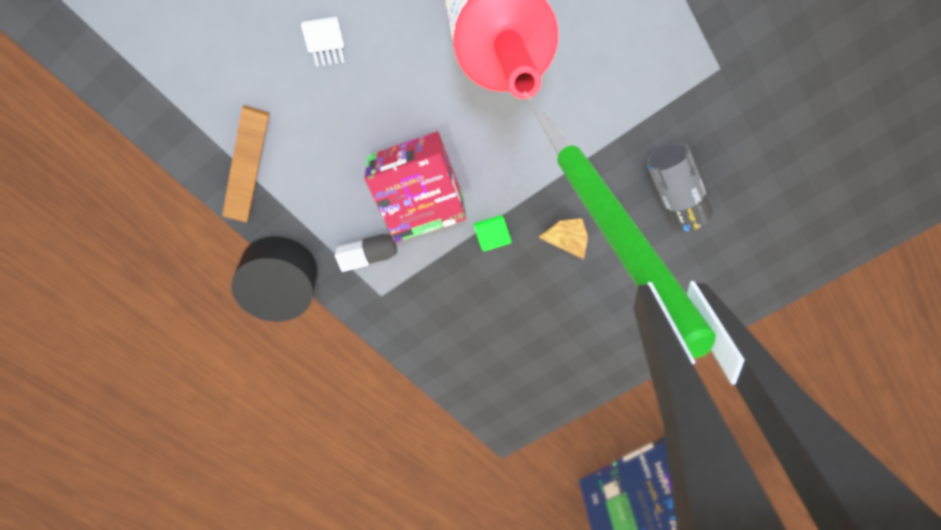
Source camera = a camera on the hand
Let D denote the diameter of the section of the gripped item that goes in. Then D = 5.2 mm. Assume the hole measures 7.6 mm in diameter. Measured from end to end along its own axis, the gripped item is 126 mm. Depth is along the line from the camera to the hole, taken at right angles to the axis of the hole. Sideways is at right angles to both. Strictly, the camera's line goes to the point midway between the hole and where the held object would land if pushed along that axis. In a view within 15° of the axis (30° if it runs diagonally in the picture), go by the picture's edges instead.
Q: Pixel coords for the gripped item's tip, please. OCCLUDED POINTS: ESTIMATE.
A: (524, 92)
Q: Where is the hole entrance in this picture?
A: (524, 82)
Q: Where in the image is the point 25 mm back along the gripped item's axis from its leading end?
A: (546, 123)
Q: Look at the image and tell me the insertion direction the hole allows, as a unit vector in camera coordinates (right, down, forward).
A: [-0.08, -0.57, 0.82]
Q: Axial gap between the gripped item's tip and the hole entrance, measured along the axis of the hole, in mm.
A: 11 mm
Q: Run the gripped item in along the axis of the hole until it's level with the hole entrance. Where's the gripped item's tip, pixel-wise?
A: (520, 82)
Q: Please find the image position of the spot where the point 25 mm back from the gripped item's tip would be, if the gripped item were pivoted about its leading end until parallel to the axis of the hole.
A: (536, 120)
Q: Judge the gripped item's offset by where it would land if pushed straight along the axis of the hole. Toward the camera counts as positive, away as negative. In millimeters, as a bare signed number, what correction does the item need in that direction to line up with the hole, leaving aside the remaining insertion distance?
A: -1
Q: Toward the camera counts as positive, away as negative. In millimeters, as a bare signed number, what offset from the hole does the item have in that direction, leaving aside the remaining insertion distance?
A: 1
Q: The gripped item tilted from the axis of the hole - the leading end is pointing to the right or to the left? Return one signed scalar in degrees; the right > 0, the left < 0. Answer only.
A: -5
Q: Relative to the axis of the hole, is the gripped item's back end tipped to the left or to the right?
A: right
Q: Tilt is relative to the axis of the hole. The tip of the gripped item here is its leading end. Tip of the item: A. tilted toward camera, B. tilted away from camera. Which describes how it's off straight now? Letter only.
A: A
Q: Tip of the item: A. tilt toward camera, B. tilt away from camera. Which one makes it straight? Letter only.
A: B
